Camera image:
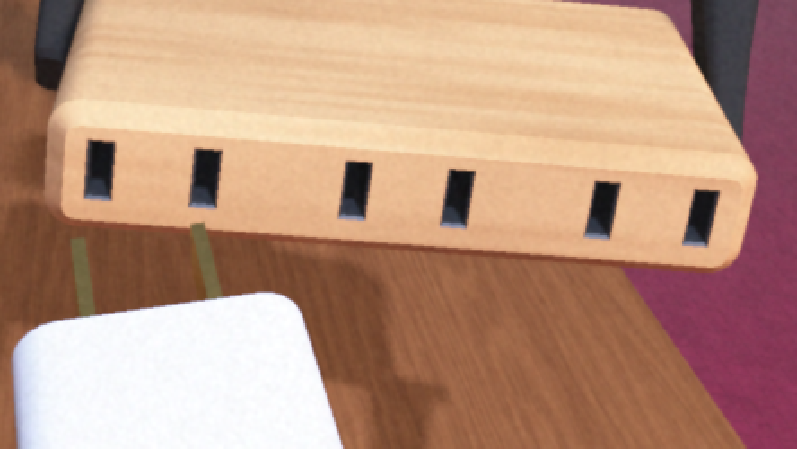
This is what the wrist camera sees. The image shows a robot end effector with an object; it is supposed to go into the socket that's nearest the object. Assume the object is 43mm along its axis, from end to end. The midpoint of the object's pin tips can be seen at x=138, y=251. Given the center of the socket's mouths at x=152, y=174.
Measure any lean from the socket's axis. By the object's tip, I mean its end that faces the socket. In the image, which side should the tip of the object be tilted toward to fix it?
Right
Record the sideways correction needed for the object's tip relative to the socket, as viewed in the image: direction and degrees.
Right, 12°
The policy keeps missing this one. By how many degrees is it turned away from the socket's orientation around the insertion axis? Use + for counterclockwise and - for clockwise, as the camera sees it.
6°
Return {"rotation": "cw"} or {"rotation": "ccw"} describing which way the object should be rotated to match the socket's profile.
{"rotation": "cw"}
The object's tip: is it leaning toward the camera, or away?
toward
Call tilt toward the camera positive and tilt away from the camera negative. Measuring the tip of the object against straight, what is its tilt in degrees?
+4°
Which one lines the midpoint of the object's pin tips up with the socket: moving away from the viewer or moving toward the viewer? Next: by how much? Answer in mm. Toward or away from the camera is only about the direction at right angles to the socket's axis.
2 mm away
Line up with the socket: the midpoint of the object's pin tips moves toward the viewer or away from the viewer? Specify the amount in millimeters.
2 mm away
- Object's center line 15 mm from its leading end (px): x=155, y=344
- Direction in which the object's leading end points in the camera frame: [-0.26, -0.46, 0.85]
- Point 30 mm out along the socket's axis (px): x=130, y=317
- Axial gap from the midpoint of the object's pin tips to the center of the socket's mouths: 21 mm
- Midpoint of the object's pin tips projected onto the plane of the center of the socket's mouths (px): x=153, y=157
